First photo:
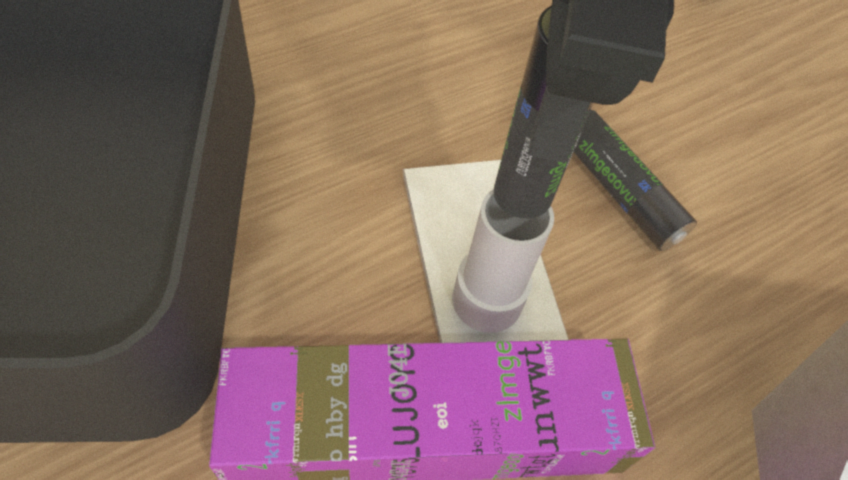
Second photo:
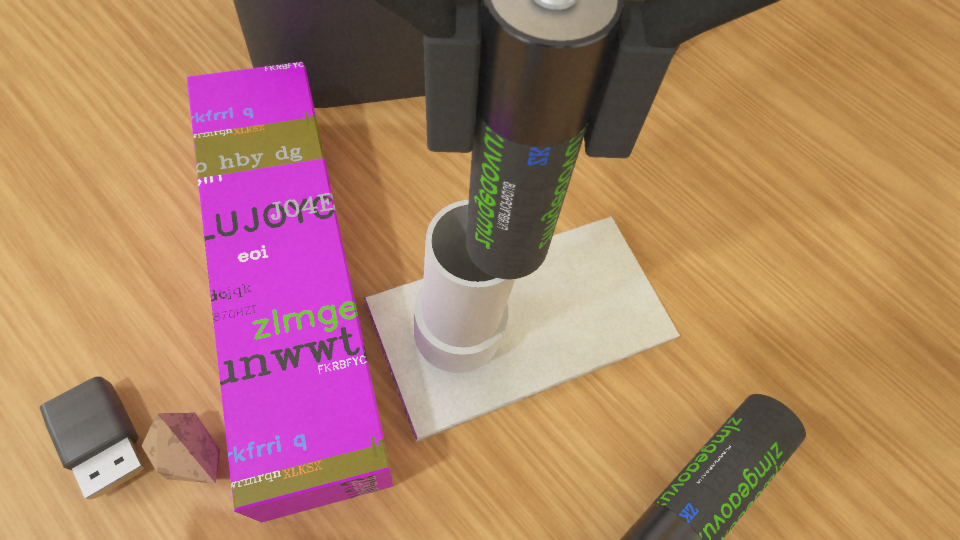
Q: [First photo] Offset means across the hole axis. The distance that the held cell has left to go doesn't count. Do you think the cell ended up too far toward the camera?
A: No
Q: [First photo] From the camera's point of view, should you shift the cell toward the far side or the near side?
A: The near side
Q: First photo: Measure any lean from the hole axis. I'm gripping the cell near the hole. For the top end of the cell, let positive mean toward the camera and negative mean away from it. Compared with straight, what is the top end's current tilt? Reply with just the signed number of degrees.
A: 3
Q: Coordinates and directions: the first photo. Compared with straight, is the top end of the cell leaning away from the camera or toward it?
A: Toward
